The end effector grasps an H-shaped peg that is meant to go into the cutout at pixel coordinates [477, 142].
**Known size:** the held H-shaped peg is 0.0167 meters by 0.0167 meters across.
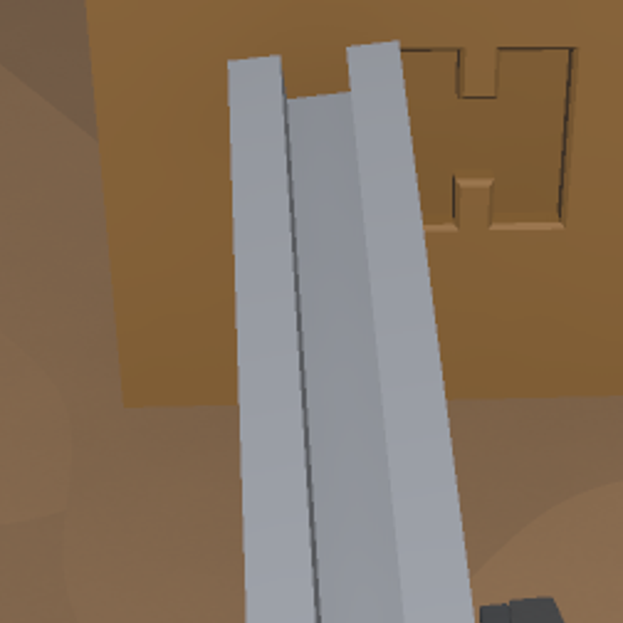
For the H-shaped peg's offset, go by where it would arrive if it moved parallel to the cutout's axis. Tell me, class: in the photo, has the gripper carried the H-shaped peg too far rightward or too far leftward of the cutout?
It has carried it too far leftward.
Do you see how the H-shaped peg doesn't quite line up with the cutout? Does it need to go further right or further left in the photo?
It needs to go further right.
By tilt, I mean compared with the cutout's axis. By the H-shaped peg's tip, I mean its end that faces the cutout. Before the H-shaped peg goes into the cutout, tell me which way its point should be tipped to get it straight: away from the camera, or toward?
Away
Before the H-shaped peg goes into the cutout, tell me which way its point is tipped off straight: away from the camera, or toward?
Toward
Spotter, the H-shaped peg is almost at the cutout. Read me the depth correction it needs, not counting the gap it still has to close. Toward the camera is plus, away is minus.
-7 mm
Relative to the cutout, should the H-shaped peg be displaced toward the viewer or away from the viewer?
Away from the viewer
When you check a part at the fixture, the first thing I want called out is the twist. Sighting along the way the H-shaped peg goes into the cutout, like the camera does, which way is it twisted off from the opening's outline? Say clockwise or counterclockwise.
counterclockwise
